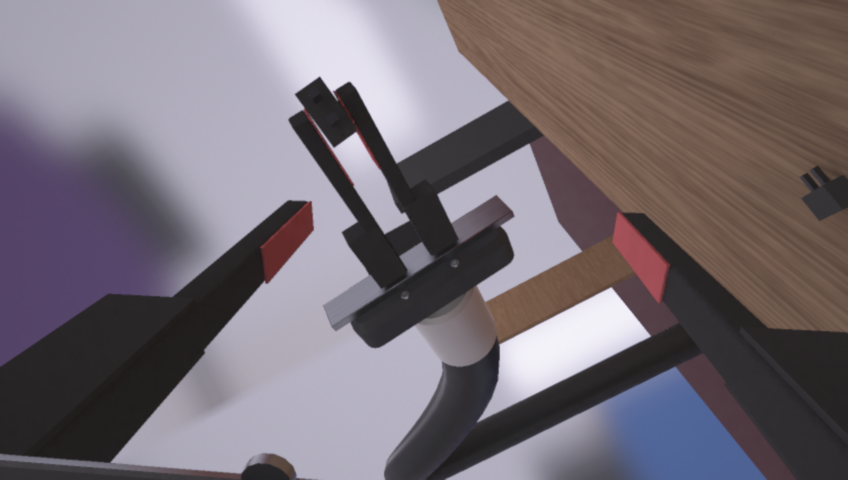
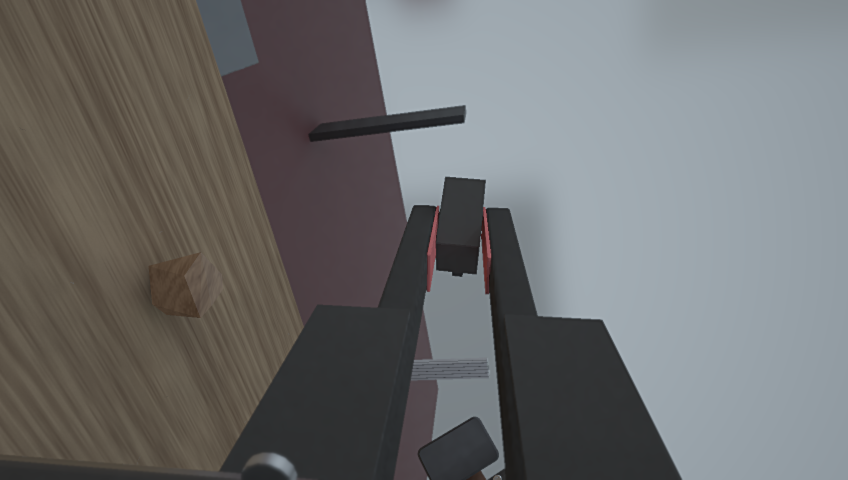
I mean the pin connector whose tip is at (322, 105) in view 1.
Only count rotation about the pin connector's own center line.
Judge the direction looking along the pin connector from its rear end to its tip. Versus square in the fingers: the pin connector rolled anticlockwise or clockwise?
Clockwise
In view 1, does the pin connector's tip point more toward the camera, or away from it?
Toward
